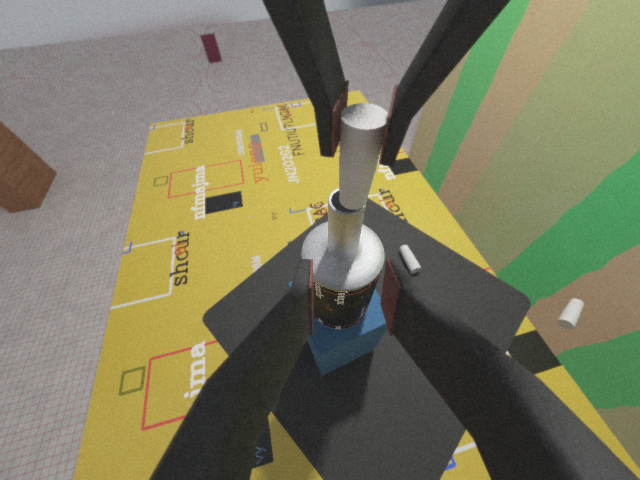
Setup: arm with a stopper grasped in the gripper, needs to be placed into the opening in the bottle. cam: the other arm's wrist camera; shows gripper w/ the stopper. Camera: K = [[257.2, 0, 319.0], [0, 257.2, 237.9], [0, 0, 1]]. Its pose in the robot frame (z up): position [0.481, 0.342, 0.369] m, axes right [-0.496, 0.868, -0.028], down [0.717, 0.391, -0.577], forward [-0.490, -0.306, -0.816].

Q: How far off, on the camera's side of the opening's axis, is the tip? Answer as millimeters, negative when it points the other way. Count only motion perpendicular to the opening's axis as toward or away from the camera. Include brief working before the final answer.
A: Tip at [352, 199], opening at [347, 200]
Gap along the axis ≈ 4.4 mm
Pushed straight in, it lands at [352, 205]
Its miss has a component of 4.8 px towards the camera
Scale that way ≈ 1.38 px/mm
Offset = 4.8 / 1.38 = 3.5 mm
So: 3.5

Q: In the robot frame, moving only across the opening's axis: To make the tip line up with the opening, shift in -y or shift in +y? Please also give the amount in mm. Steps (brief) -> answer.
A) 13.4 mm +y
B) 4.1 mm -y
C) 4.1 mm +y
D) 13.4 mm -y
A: Move right ≈ -3.0 mm, along [-0.37, 0.93, 0.00]
Move away from the camera ≈ 3.5 mm, along [-0.93, -0.37, 0.00]
y: -3.0 × 0.93 + 3.5 × -0.37 = -4.1 mm
So: B

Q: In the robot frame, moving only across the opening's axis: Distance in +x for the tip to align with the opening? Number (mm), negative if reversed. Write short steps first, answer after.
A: Move right ≈ -3.0 mm, along [-0.37, 0.93, 0.00]
Move away from the camera ≈ 3.5 mm, along [-0.93, -0.37, 0.00]
x: -3.0 × -0.37 + 3.5 × -0.93 = -2.1 mm
So: -2.1

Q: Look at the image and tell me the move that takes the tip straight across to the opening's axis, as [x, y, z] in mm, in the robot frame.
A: [-2.1, -4.0, 0.0]

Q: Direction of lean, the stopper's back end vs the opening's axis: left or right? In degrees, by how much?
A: 1° right

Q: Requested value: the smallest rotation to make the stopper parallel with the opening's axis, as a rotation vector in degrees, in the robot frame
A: [1, 0, 0]

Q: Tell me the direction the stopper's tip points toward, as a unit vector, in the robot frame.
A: [0.00, -0.02, -1.00]
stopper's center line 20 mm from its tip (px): [357, 168]
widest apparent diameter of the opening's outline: 32 px
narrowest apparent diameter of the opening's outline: 23 px
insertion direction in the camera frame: [0.03, 0.58, 0.82]
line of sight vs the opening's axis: 44°
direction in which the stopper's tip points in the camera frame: [0.01, 0.57, 0.82]
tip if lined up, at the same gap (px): [347, 194]
